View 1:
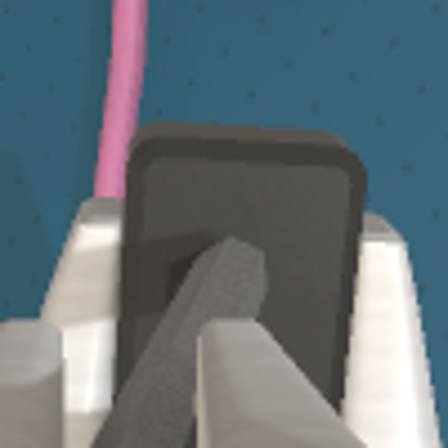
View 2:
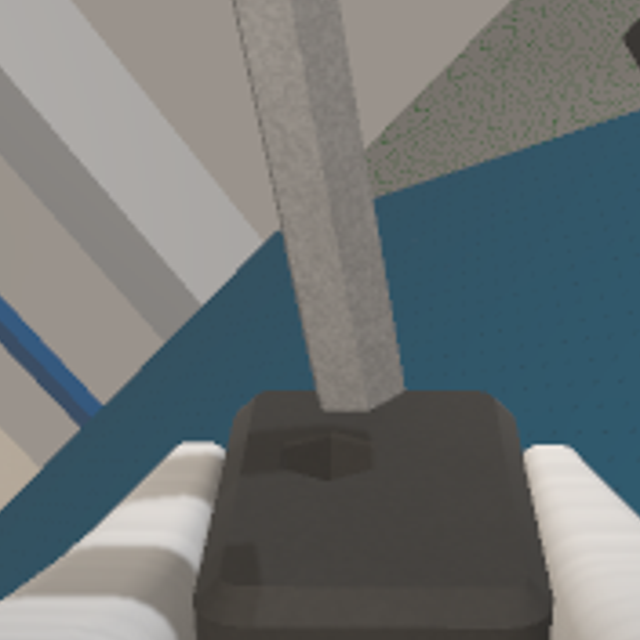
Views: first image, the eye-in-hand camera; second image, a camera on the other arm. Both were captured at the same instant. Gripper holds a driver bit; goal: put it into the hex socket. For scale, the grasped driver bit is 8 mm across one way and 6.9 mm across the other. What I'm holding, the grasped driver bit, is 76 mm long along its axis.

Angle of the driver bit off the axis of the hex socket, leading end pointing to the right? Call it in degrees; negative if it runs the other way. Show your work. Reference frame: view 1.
Leading end at [232, 271]
50 mm back along its center line: [158, 431]
If it were straight, that would be at [274, 408]
The difference has a component of 114.6 px to the left
At about 13.24 px/mm, that's 114.6 / 13.24 = 8.7 mm
Its back end leans asin(8.7 / 50) = 10° that way, so its leading end points to the right
=> 10

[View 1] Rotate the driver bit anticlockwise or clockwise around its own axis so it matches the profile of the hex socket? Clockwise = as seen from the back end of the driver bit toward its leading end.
Clockwise

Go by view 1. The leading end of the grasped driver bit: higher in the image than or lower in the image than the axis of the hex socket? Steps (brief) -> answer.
Leading end at [232, 271], hex socket at [204, 285]
Gap along the axis ≈ 4.3 mm
Pushed straight in, it lands at [230, 263]
Its miss has a component of 22.7 px toward the top of the picture
Scale that way ≈ 9.09 px/mm
Offset = 22.7 / 9.09 = 2.5 mm
=> Higher

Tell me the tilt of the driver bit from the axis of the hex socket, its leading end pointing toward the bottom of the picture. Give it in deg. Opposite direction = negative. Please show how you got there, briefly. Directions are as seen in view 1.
Leading end at [232, 271]
50 mm back along its center line: [158, 431]
If it were straight, that would be at [274, 408]
The difference has a component of 27.5 px toward the bottom of the picture
At about 12.64 px/mm, that's 27.5 / 12.64 = 2.2 mm
Its back end leans asin(2.2 / 50) = 3° that way, so its leading end points toward the top of the picture
=> -3
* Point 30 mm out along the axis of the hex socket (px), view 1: [219, 356]
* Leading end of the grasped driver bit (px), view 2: [360, 395]
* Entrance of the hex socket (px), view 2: [328, 455]
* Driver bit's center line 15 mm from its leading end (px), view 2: [327, 222]
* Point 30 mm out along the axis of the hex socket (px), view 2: [323, 76]
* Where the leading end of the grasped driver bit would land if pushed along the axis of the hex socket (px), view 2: [360, 441]

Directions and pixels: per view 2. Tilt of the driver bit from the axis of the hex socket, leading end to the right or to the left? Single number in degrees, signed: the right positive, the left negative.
10

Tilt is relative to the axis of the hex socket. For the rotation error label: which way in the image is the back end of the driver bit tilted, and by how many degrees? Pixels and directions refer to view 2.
Left, 10°
